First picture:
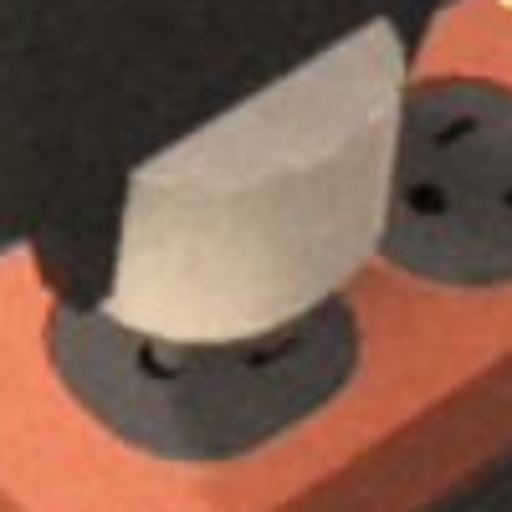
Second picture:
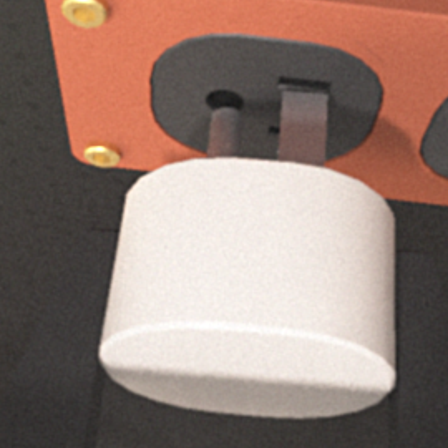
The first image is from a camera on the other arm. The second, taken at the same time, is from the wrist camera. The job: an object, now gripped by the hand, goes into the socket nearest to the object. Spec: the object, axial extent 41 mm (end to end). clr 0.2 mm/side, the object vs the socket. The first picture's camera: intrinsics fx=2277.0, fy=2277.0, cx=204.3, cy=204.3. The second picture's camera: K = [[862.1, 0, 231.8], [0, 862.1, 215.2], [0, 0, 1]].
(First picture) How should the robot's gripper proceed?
Twist the object 3.7° clockwise, as seen from its tail end. Move the object 1 mm left. Then guide it straight in.
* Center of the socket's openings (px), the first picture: [202, 335]
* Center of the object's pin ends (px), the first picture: [212, 328]
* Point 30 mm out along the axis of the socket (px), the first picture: [221, 154]
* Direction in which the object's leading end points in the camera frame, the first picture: [-0.04, 0.70, 0.71]
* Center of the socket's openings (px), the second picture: [263, 106]
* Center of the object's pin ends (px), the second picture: [267, 117]
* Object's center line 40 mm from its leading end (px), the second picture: [245, 372]
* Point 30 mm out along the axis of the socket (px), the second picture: [247, 290]
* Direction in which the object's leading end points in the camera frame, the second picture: [0.09, -0.86, 0.50]
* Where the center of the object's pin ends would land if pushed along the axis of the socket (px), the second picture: [268, 110]
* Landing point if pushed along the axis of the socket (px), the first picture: [211, 336]
